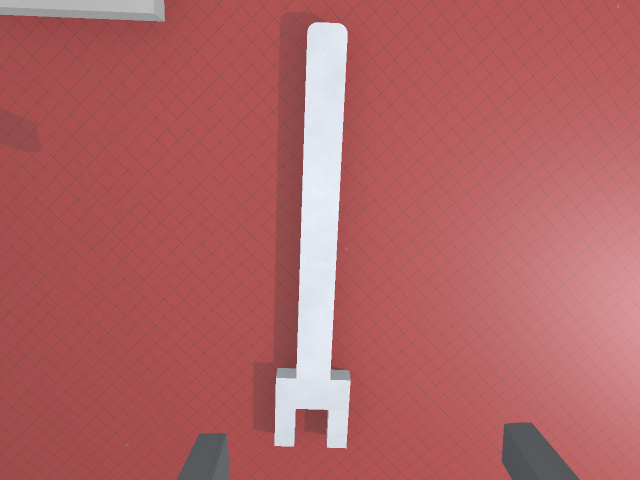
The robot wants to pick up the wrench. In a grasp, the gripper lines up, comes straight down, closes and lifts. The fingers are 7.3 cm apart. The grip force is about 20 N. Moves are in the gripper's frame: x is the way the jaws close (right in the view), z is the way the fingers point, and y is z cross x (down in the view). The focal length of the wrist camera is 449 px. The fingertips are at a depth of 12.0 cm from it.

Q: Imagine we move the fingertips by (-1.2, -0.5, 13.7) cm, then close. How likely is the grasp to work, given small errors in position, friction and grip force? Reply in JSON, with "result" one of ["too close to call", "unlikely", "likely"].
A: {"result": "likely"}

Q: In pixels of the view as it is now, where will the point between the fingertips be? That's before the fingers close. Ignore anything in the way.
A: (317, 276)

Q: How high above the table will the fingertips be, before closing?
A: 0.7 cm
